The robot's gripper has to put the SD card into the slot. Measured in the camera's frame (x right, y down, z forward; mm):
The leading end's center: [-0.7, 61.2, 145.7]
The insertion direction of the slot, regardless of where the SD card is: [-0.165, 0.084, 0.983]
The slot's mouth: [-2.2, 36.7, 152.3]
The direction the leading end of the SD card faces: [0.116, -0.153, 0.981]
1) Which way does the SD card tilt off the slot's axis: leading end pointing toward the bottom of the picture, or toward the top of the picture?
up

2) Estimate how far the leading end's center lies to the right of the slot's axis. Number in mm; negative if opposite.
0.7

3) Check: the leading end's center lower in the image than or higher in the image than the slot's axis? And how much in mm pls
lower, 25.0 mm

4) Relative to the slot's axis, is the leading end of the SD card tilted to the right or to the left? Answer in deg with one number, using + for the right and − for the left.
16
